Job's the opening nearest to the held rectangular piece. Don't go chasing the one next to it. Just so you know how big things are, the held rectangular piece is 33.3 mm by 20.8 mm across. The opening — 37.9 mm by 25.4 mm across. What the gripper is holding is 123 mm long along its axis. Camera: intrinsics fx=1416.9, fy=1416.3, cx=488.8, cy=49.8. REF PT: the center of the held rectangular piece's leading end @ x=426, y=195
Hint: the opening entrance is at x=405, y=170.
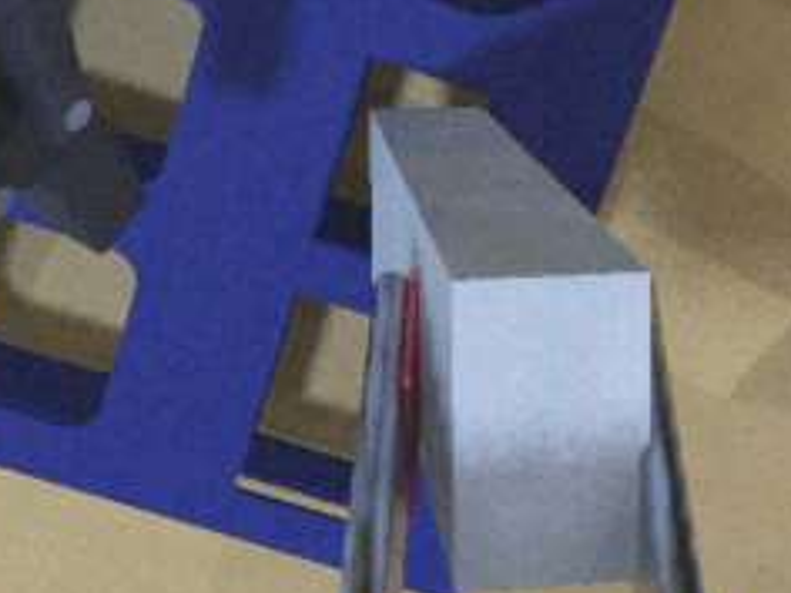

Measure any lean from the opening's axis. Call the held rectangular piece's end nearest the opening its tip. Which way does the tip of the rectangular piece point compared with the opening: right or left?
Left
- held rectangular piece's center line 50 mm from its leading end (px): x=460, y=260
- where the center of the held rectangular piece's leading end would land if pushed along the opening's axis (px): x=428, y=187
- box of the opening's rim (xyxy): [314, 59, 498, 277]

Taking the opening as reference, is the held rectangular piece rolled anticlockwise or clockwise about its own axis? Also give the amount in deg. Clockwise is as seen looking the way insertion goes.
anticlockwise, 18 deg

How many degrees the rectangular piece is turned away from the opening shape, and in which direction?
18° counterclockwise
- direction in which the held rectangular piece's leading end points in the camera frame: [-0.15, -0.10, 0.98]
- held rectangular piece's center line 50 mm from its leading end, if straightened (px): x=402, y=305

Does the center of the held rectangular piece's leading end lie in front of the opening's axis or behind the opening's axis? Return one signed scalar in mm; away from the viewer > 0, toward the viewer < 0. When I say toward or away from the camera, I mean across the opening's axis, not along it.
+2
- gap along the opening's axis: 4 mm
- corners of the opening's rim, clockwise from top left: x=370, y=59, x=498, y=100, x=438, y=277, x=314, y=238

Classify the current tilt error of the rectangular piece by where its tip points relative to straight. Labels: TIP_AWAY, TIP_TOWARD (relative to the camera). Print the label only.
TIP_AWAY

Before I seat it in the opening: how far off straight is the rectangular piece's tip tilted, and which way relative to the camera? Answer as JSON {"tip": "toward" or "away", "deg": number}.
{"tip": "away", "deg": 10}
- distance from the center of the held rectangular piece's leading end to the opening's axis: 5 mm
